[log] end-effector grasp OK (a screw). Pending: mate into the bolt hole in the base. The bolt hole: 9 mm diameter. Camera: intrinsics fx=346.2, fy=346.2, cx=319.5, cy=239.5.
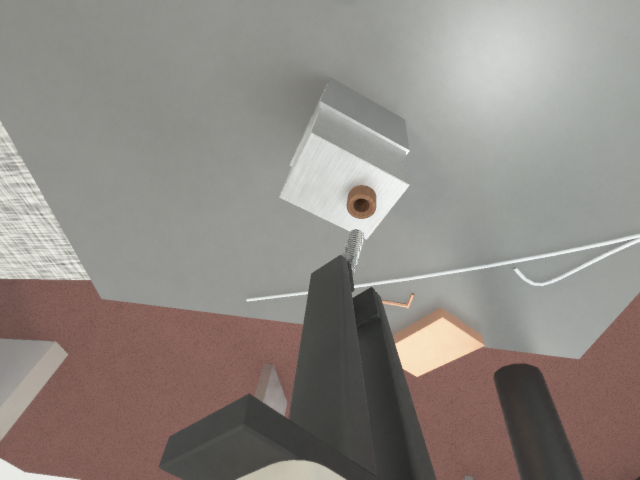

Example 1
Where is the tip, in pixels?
[357, 234]
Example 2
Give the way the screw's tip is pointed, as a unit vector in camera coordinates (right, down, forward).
[0.29, -0.71, 0.65]
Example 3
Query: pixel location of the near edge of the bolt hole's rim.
[361, 200]
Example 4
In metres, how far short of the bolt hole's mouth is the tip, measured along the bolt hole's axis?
0.0231 m
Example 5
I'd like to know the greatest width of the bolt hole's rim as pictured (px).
16 px
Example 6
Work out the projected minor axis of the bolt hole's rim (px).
14 px
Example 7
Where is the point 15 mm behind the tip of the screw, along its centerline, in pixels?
[350, 256]
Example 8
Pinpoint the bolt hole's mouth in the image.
[361, 207]
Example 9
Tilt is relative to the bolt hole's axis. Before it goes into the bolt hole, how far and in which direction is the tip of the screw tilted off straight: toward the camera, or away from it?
7.8° toward the camera
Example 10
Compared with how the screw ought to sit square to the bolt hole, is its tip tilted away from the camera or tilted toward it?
Toward it
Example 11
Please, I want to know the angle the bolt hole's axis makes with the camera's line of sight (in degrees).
33.6°
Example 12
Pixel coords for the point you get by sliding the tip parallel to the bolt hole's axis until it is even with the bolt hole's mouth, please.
[359, 208]
